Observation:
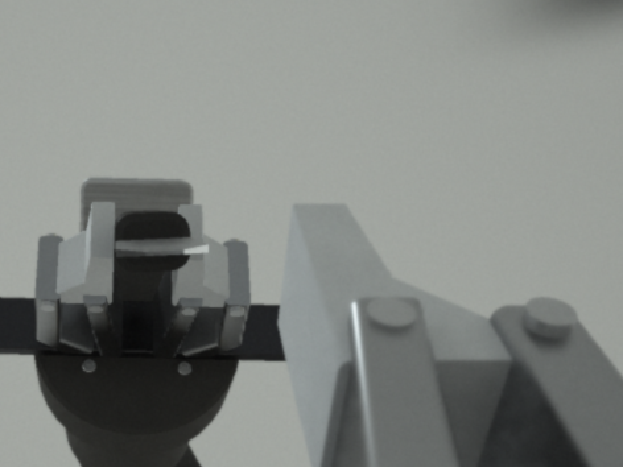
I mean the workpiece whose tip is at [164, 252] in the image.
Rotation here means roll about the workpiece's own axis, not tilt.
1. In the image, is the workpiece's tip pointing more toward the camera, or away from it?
toward
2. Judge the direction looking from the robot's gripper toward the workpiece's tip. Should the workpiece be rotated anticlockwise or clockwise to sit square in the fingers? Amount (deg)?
anticlockwise, 5°
